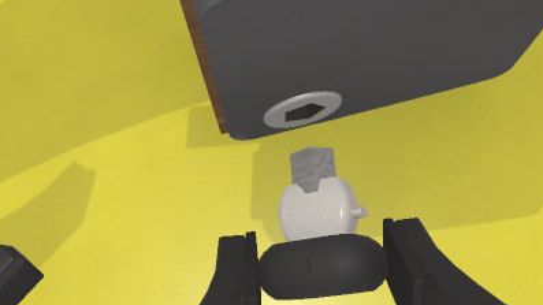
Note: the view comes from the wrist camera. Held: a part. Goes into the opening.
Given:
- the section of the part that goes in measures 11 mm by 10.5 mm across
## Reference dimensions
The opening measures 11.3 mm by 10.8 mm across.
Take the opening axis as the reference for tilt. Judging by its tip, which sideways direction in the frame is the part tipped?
Right

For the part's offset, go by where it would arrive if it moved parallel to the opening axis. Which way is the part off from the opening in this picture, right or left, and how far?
Left, 1 mm

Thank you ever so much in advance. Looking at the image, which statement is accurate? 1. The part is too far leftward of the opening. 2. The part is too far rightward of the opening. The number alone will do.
1

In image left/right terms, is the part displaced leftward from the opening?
Yes

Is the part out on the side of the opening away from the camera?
Yes
